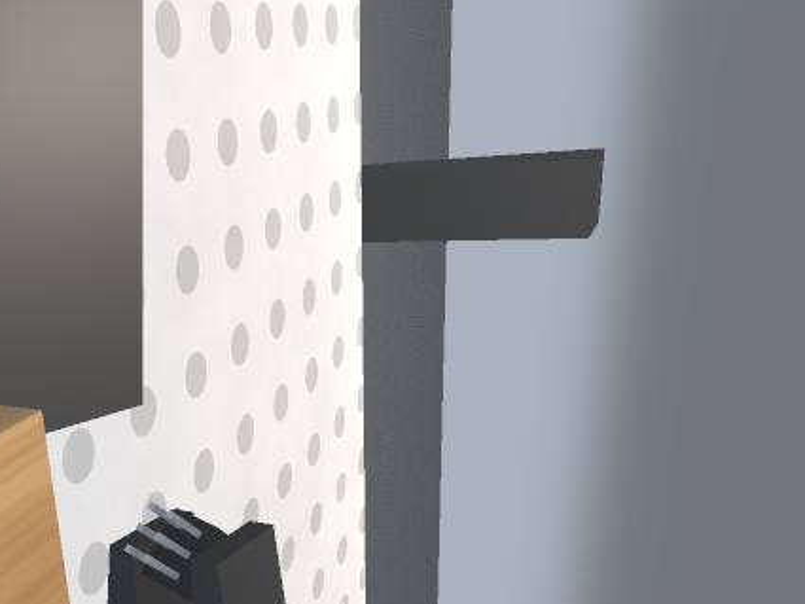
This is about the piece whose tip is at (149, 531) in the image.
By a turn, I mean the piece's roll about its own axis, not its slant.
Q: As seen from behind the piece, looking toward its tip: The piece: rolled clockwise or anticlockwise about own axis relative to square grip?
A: Anticlockwise
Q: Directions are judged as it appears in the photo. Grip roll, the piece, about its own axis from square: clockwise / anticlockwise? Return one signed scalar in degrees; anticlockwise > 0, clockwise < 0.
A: -14
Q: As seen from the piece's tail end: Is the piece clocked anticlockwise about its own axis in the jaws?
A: Yes
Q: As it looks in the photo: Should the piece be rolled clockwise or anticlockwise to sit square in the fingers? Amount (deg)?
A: 14 deg anticlockwise
